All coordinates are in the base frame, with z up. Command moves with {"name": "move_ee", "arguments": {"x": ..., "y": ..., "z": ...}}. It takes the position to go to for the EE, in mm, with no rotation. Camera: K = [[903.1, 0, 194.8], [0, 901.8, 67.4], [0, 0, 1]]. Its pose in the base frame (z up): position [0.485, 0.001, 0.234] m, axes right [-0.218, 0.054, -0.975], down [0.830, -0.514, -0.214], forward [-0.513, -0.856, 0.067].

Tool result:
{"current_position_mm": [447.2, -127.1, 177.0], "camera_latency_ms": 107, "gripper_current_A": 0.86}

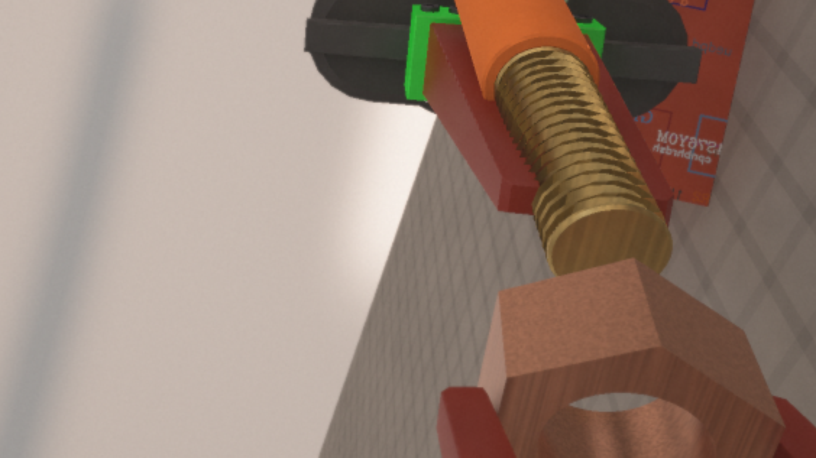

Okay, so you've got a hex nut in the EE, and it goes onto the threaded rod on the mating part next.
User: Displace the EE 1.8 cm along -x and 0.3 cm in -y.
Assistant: {"name": "move_ee", "arguments": {"x": 429.2, "y": -130.1, "z": 177.0}}
